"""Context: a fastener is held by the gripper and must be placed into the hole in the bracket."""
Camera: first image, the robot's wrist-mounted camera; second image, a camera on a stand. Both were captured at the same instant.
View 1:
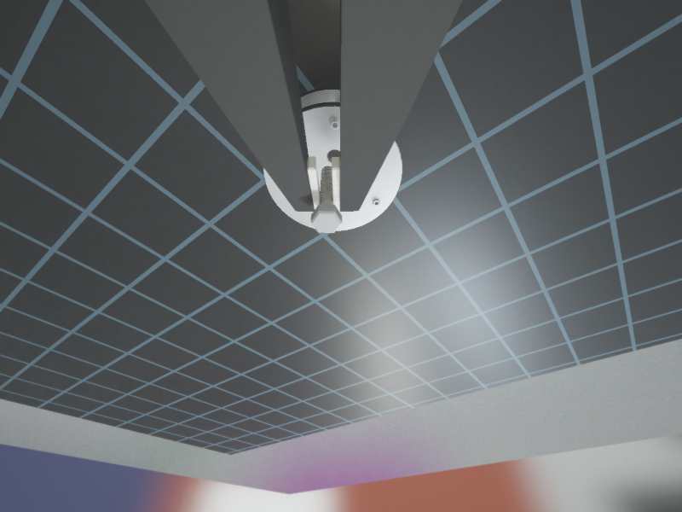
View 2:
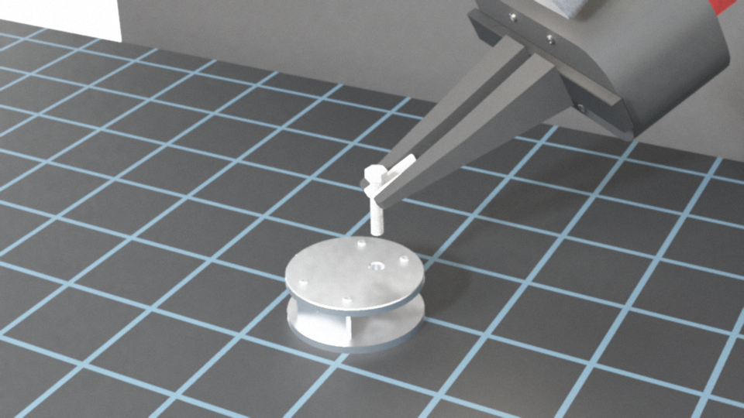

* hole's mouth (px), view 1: (334, 157)
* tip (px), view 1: (328, 171)
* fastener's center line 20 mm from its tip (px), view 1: (327, 199)
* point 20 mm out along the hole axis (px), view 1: (334, 179)
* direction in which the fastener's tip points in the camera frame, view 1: [-0.01, -0.70, 0.71]
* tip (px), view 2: (377, 232)
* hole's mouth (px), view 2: (376, 266)
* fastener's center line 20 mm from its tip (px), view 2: (376, 196)
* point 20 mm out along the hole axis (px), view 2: (375, 230)
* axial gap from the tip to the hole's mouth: 17.1 mm
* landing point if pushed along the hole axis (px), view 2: (377, 263)
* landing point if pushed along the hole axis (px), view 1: (328, 153)
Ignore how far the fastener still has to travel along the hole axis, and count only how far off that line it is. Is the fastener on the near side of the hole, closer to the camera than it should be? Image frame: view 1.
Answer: Yes
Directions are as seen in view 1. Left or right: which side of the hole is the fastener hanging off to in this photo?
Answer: left
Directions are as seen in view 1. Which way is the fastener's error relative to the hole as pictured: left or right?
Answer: Left
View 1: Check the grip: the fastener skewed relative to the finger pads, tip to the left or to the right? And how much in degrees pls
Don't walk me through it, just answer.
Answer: 0.0 deg
